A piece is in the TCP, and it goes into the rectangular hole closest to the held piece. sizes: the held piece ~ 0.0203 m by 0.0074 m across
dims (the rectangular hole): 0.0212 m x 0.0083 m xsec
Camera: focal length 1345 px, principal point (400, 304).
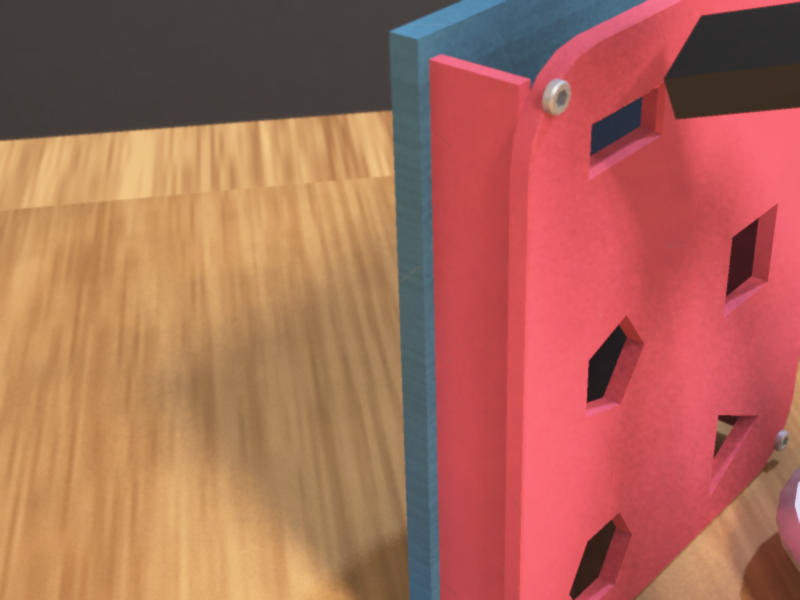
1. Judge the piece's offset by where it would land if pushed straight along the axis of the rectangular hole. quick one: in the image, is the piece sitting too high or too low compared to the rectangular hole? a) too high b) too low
a

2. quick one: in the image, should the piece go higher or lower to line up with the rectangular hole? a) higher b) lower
b

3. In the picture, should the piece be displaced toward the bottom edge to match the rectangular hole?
Yes

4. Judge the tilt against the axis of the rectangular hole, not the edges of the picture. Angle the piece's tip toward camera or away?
away

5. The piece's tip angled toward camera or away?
toward

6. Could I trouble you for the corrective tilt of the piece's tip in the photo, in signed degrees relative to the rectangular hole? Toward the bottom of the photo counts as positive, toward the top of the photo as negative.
-19°

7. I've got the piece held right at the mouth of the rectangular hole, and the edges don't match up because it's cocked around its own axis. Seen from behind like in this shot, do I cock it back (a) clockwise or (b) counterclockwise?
a

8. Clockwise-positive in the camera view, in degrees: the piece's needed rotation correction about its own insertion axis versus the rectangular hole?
13°

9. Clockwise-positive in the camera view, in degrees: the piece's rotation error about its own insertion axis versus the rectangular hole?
-13°

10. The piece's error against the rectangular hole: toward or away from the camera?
Toward

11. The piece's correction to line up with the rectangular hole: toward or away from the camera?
Away
